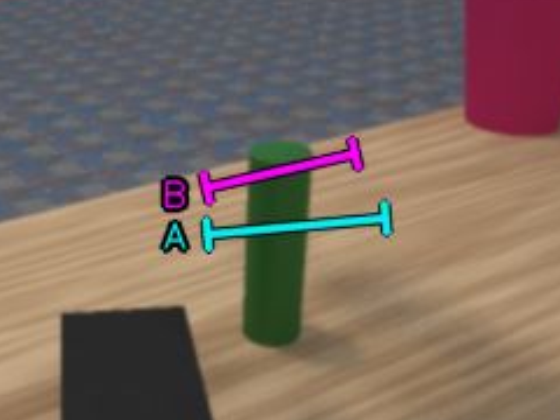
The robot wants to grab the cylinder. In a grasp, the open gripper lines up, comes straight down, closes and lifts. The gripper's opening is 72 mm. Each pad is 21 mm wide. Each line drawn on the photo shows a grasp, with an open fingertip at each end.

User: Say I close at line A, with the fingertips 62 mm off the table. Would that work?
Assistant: No
